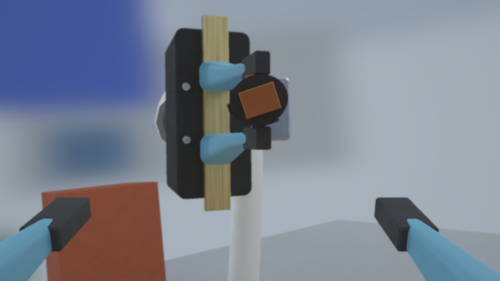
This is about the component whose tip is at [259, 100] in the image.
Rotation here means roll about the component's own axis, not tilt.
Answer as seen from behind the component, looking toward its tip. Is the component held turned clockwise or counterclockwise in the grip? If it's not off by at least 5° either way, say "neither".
Clockwise
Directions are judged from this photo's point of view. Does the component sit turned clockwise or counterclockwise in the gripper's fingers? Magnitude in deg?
17° counterclockwise
